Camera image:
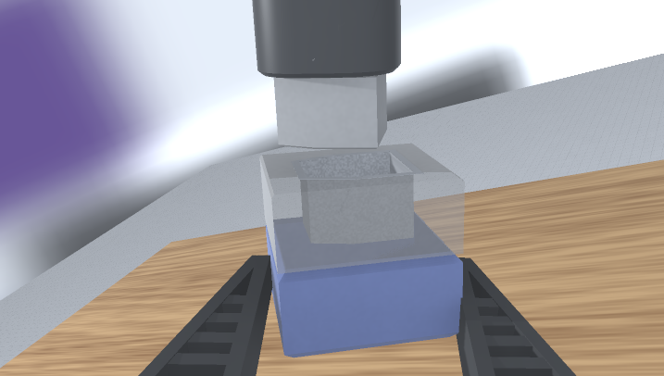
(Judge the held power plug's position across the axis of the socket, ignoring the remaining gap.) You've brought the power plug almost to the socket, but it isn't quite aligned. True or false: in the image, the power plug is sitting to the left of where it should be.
True
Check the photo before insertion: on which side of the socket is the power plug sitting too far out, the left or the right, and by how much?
The left, 2 mm
